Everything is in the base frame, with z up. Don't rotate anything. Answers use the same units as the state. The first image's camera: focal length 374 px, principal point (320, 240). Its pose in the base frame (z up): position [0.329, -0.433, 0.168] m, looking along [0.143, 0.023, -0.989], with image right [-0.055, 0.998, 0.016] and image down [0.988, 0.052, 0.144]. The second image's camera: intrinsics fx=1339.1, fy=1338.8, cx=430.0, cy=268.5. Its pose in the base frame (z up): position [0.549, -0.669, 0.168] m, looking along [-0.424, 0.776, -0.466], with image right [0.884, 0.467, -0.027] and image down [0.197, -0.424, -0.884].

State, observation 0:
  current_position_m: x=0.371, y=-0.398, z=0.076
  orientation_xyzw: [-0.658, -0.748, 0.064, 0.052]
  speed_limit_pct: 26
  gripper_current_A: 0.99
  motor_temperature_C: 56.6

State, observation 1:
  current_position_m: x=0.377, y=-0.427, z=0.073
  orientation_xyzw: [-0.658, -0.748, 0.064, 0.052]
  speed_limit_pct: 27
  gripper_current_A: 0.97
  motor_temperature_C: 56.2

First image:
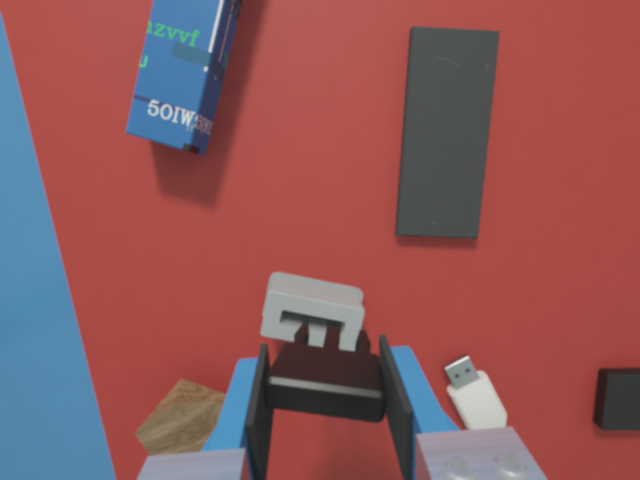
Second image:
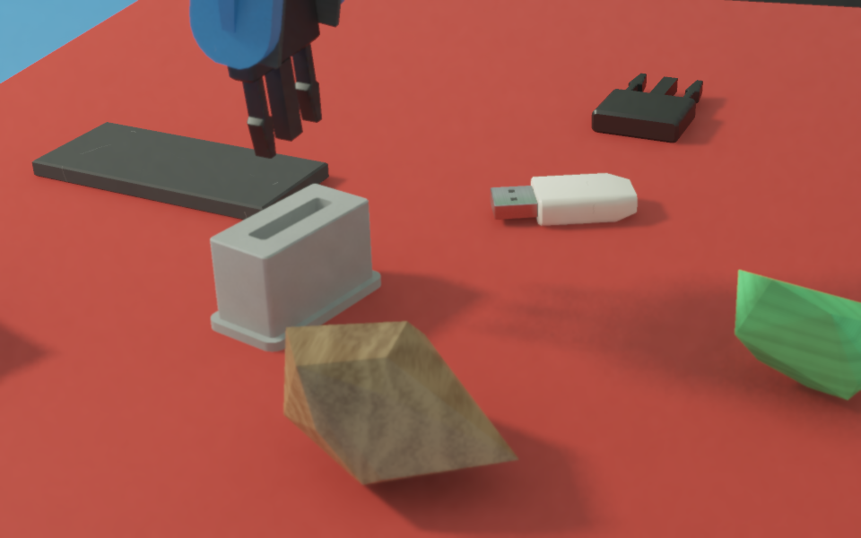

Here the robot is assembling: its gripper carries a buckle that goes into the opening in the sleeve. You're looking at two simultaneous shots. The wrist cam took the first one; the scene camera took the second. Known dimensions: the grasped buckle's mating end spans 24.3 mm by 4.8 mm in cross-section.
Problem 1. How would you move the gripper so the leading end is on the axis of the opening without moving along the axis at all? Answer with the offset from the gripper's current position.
x=0.003, y=-0.007, z=0.000
